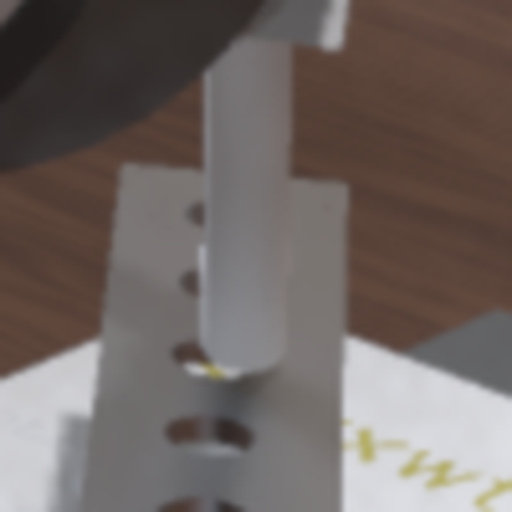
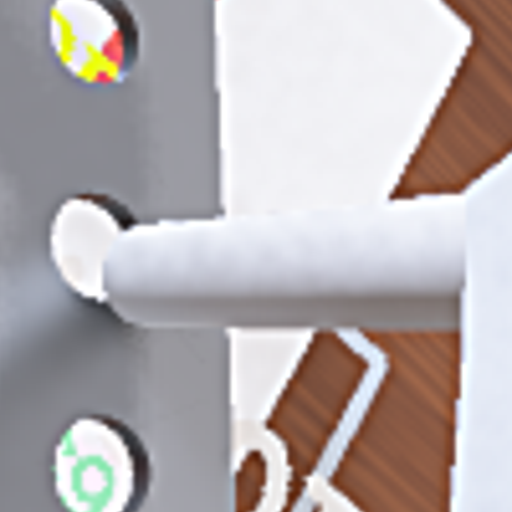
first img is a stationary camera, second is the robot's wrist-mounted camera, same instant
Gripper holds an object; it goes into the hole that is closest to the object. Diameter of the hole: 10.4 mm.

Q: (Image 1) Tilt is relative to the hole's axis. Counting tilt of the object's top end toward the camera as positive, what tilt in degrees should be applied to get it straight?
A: -10°
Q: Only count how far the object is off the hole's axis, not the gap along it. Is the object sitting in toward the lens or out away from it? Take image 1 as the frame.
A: in
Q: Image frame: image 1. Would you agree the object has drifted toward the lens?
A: Yes
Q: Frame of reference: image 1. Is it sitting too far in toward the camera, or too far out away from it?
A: Too far in toward the camera
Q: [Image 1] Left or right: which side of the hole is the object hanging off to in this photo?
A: right
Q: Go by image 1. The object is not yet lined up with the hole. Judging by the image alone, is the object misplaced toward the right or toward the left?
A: Toward the right
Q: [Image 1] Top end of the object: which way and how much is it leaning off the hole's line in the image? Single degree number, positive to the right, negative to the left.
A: -4°
